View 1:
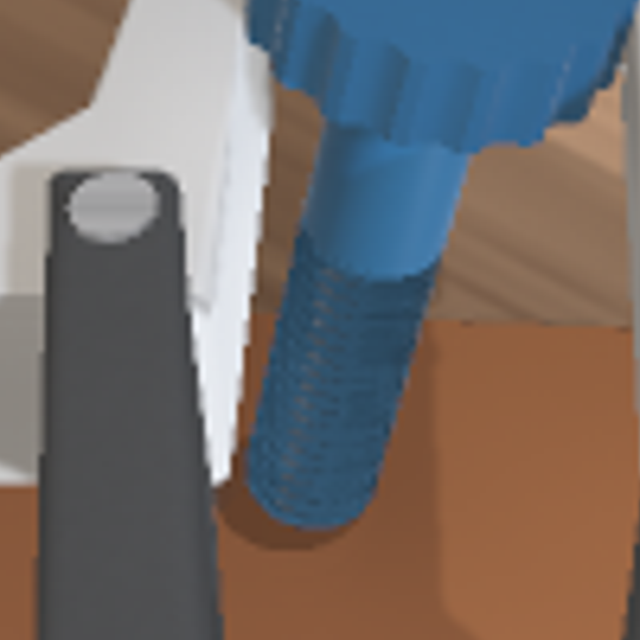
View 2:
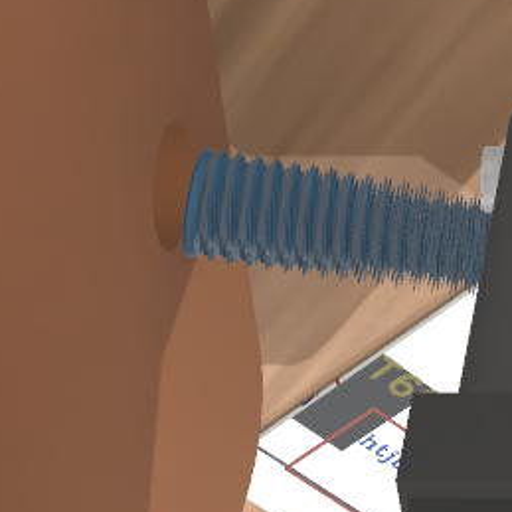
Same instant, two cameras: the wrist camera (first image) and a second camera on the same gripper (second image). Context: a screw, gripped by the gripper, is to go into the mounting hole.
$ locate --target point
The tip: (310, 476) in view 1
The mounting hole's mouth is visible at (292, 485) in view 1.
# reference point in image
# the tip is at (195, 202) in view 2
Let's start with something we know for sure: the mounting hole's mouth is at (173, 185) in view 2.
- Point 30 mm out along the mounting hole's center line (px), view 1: (293, 199)
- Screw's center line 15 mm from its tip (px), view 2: (369, 229)
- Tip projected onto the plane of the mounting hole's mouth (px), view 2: (173, 201)
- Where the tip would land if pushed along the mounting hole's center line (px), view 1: (309, 492)

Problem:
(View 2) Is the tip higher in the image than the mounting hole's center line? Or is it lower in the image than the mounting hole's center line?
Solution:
Lower

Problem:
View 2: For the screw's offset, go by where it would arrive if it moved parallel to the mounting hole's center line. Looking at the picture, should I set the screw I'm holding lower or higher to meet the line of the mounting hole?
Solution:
higher

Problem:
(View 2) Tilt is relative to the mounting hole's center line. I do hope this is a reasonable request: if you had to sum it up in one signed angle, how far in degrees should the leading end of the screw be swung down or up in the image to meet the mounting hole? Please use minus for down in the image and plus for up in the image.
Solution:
-6.4°

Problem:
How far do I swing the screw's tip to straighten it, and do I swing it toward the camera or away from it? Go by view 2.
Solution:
5.9°, away from the camera

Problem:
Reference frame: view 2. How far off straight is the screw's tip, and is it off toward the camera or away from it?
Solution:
5.9°, toward the camera

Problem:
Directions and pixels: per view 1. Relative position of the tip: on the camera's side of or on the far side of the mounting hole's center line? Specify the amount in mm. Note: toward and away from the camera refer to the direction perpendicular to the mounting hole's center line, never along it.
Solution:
Camera's side, 0.6 mm
